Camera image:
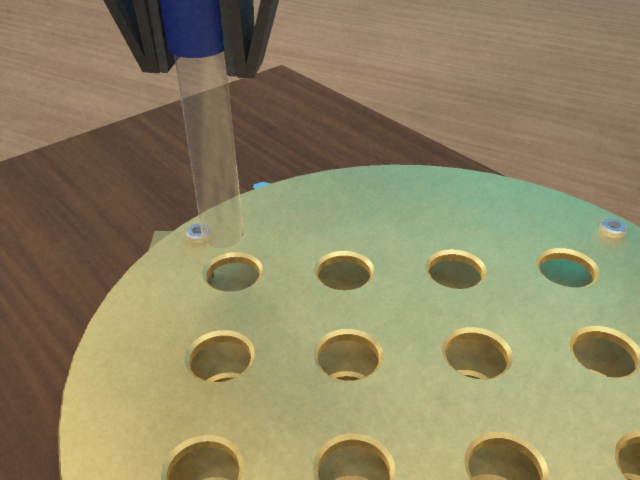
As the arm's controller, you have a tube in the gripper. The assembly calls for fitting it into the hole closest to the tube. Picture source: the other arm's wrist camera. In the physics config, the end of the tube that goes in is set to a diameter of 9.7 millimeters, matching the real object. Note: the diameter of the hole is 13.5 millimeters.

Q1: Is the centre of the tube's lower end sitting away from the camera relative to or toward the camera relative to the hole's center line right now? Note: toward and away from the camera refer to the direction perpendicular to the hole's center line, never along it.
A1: toward

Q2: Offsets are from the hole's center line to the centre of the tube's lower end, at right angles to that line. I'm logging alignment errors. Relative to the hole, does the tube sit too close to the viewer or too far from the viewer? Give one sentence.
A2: It sits too close to the viewer.

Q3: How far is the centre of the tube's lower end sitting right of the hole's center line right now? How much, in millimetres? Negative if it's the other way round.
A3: -1.2

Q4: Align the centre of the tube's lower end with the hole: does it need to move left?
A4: no

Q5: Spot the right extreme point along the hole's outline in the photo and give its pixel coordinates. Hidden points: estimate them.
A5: (259, 267)

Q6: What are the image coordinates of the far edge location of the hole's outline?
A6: (230, 254)

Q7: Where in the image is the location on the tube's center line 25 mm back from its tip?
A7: (211, 143)

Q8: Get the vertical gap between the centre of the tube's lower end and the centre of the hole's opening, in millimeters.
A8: 13.7

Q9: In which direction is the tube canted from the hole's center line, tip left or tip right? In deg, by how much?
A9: 0 degrees

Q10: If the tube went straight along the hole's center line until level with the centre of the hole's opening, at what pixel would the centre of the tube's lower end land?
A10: (229, 280)

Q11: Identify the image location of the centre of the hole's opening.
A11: (232, 271)

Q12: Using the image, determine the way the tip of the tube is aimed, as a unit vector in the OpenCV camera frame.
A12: [0.01, 0.79, 0.62]
